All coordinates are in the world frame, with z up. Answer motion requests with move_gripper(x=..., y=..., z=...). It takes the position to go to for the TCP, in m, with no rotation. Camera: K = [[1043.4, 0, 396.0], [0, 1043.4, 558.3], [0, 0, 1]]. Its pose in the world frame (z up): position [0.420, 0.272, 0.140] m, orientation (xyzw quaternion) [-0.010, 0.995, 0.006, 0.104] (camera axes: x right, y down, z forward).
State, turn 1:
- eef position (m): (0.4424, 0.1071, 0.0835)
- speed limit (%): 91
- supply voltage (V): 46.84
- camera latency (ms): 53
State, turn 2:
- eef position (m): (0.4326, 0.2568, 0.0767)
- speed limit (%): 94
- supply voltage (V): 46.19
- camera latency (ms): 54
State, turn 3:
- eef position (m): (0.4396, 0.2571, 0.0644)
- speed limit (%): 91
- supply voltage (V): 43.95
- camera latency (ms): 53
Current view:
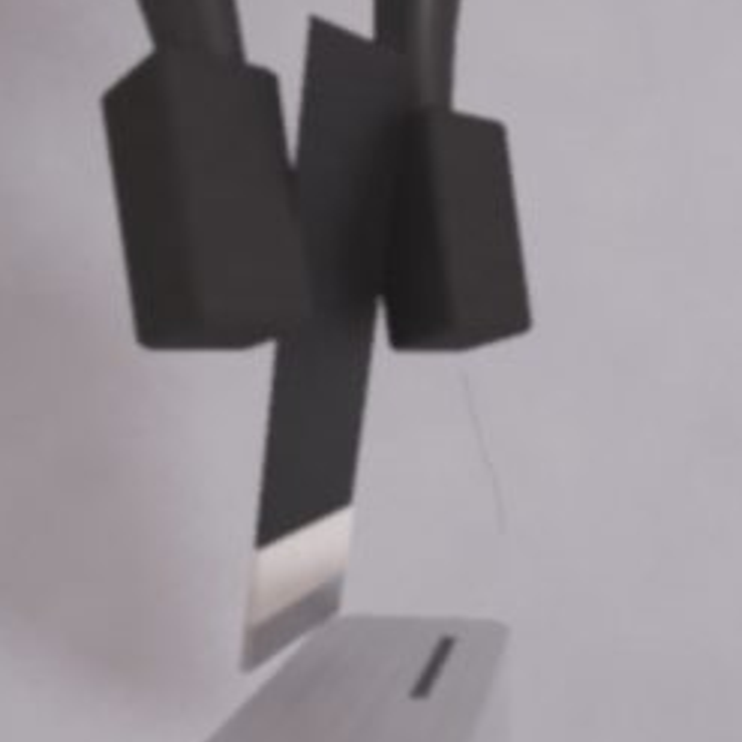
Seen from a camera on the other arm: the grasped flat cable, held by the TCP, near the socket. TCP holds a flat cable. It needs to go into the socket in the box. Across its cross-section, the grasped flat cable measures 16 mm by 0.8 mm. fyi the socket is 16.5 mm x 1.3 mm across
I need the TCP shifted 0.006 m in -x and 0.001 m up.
move_gripper(x=0.4336, y=0.2571, z=0.0654)
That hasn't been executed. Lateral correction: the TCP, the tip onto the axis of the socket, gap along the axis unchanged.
move_gripper(x=0.4278, y=0.2570, z=0.0640)
